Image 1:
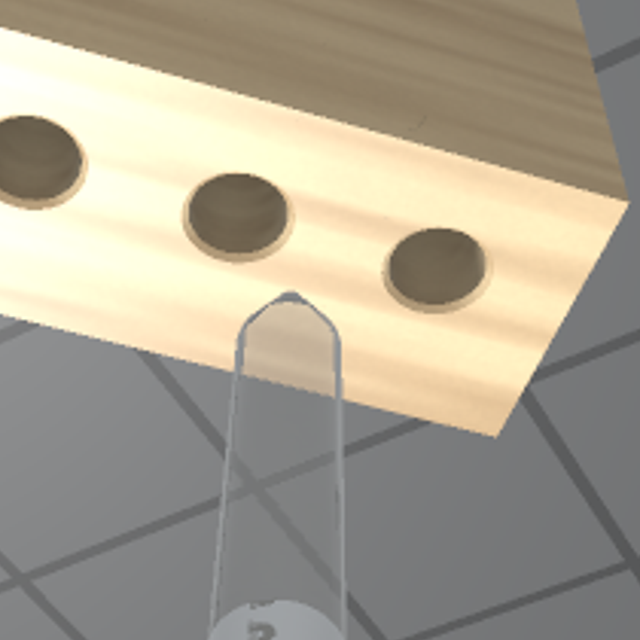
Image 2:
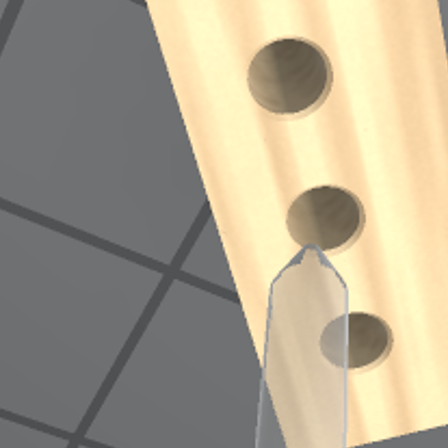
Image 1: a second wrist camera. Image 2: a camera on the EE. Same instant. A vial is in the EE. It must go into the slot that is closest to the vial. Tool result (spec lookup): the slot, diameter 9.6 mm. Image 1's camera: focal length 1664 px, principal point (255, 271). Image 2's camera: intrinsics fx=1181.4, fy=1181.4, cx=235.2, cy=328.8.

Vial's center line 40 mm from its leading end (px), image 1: (279, 589)
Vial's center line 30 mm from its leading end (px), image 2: (301, 435)
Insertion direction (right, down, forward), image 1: [0.02, -0.62, 0.78]

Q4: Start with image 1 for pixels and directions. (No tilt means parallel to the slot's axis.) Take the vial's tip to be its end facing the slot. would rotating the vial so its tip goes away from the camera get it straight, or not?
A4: no
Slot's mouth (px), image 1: (238, 218)
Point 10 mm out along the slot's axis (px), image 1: (235, 283)
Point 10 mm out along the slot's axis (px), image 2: (333, 262)
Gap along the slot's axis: 13 mm
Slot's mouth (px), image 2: (323, 221)

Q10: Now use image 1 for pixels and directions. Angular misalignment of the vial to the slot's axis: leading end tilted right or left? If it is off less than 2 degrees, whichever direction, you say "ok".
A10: ok
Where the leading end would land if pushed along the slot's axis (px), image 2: (299, 196)
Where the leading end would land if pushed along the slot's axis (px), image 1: (291, 212)
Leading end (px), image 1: (290, 301)
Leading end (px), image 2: (310, 250)

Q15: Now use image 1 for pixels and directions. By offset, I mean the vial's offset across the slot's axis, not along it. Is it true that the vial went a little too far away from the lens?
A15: No

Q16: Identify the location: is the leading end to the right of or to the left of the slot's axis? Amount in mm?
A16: Right, 5 mm

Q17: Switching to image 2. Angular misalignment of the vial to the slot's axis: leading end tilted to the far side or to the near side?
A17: Near side

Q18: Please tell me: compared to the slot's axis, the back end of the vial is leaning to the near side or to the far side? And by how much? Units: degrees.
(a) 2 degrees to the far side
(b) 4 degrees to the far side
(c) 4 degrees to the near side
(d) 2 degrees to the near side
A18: b
